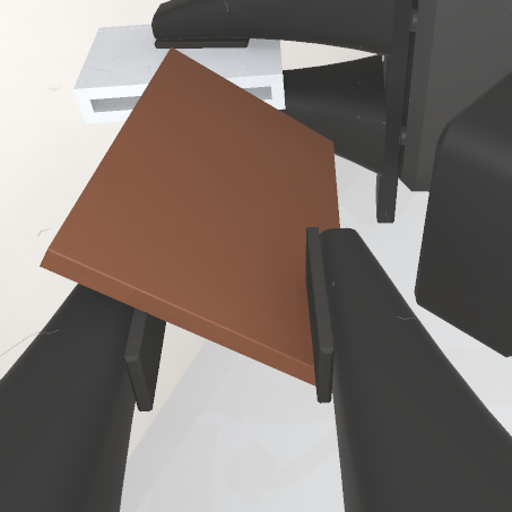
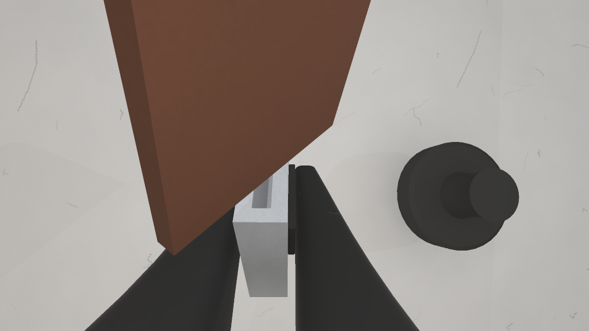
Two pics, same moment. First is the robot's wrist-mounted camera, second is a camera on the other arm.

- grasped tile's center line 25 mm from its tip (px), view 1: x=244, y=145
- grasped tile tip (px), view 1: x=252, y=101
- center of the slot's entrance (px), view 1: x=181, y=99

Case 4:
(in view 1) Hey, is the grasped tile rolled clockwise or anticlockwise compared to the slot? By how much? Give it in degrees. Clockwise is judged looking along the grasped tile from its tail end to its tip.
clockwise, 35 deg
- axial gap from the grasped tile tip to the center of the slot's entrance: 6.2 mm
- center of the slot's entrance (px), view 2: x=267, y=132
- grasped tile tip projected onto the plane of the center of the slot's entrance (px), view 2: x=269, y=189
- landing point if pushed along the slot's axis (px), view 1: x=252, y=89

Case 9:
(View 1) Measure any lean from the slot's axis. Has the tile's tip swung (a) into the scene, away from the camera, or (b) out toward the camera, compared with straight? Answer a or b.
a
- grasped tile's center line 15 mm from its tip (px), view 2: x=278, y=101

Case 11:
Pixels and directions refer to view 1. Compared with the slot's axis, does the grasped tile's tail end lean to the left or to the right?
left
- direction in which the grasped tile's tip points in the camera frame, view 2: [-0.17, 0.74, 0.65]

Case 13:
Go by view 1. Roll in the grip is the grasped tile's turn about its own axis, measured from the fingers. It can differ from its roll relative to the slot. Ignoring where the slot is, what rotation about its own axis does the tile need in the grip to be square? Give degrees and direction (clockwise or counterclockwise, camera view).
32° counterclockwise
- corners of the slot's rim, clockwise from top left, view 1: x=89, y=99, x=271, y=86, x=272, y=99, x=94, y=112

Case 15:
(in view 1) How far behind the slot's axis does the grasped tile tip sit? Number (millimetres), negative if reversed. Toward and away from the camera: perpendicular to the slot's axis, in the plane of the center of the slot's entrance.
-5.2

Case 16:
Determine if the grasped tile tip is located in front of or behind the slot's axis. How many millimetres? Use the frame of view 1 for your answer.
in front, 5.2 mm
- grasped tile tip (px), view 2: x=268, y=168
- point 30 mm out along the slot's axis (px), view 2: x=260, y=4
